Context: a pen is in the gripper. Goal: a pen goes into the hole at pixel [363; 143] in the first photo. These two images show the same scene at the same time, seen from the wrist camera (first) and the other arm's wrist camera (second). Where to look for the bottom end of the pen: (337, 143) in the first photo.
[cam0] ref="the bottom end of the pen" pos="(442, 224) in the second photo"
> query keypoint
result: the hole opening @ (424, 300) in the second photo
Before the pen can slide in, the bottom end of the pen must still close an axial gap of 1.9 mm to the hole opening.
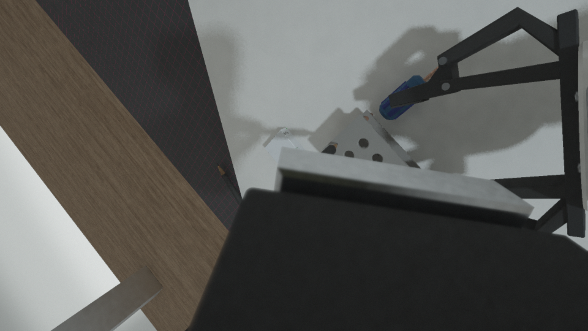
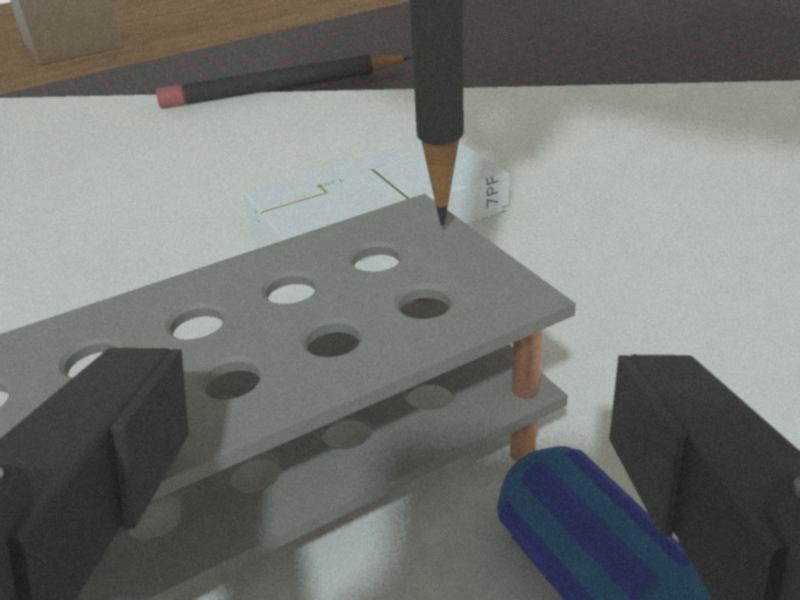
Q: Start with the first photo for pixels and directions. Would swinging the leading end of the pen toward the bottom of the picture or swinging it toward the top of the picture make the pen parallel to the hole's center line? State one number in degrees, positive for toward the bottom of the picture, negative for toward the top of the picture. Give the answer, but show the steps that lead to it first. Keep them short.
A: Leading end at (337, 143)
20 mm back along its center line: (331, 149)
If it were straight, that would be at (329, 150)
The difference has a component of 0.9 px toward the top of the picture
At about 1.13 px/mm, that's 0.9 / 1.13 = 0.8 mm
Its tail end leans asin(0.8 / 20) = 2° that way, so its leading end points toward the bottom of the picture
Answer: -2
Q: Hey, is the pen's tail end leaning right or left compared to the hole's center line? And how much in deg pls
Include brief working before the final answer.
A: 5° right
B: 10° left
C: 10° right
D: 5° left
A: Leading end at (337, 143)
20 mm back along its center line: (331, 149)
If it were straight, that would be at (329, 150)
The difference has a component of 2.2 px right
At about 1.14 px/mm, that's 2.2 / 1.14 = 1.9 mm
Its tail end leans asin(1.9 / 20) = 5° that way, so its leading end points left
Answer: A
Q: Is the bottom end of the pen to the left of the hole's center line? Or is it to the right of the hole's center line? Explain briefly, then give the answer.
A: Leading end at (337, 143), hole at (363, 143)
Gap along the axis ≈ 1.9 mm
Pushed straight in, it lands at (338, 143)
Its miss has a component of 24.9 px left
Scale that way ≈ 1.11 px/mm
Offset = 24.9 / 1.11 = 22.4 mm
Answer: Left
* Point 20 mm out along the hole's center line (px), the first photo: (356, 150)
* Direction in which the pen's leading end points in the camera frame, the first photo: [0.40, -0.32, 0.86]
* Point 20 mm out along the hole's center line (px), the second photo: (418, 196)
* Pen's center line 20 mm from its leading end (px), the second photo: (440, 132)
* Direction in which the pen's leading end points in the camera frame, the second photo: [0.06, 0.74, 0.67]
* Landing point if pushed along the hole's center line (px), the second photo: (442, 233)
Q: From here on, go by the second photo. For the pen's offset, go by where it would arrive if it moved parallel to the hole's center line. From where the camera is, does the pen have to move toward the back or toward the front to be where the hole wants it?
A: front
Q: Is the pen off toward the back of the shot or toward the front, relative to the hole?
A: Toward the back
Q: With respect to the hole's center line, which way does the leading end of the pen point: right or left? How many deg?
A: 0°
